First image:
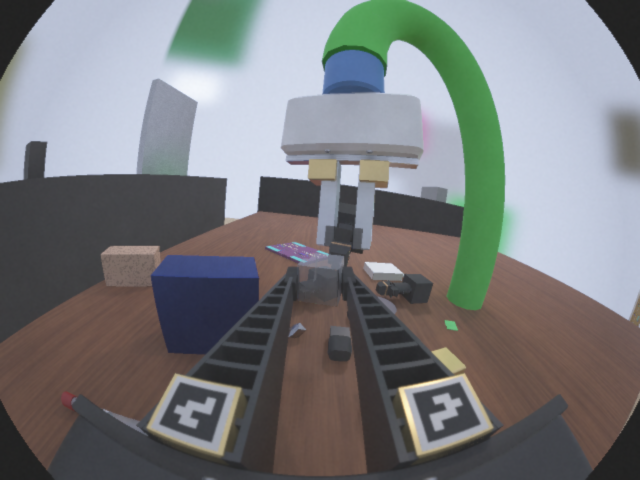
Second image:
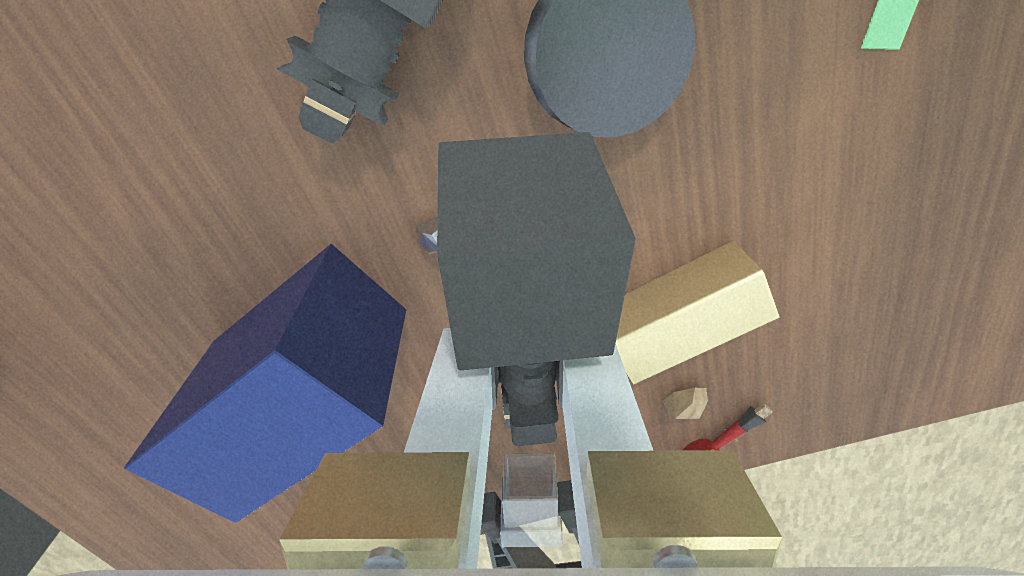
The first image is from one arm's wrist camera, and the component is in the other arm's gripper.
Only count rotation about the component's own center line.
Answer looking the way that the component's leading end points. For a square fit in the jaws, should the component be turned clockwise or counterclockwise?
clockwise

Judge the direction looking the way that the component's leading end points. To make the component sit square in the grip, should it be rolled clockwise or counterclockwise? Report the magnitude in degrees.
clockwise, 6°
